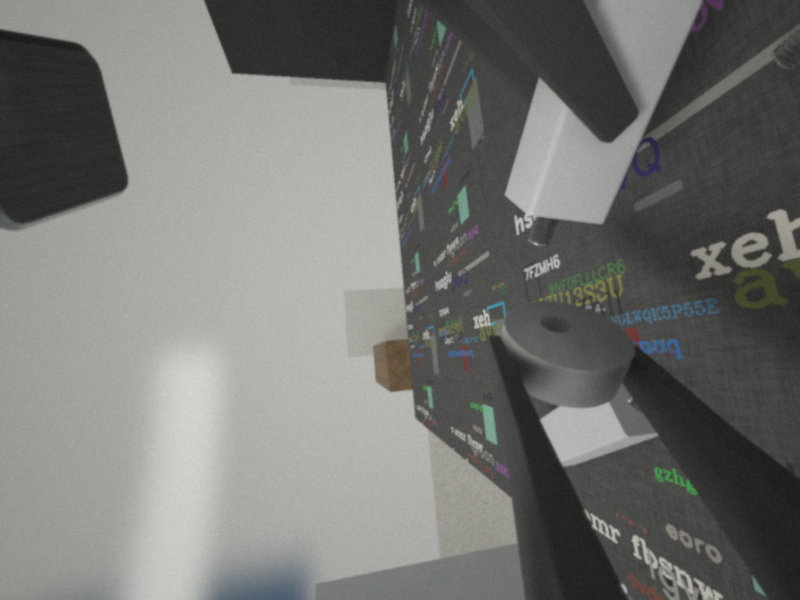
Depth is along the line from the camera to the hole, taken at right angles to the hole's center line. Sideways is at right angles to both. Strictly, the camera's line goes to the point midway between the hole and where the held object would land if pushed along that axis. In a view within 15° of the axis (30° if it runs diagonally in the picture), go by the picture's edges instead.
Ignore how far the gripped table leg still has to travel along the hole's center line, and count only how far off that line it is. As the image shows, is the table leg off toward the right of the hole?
No
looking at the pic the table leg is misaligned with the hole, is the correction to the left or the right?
to the right
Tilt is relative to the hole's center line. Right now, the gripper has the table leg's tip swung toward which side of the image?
Left
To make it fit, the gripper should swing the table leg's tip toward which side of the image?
Right
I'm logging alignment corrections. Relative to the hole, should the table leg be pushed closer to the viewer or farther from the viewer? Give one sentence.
It should be pushed closer to the viewer.
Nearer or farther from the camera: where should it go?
nearer
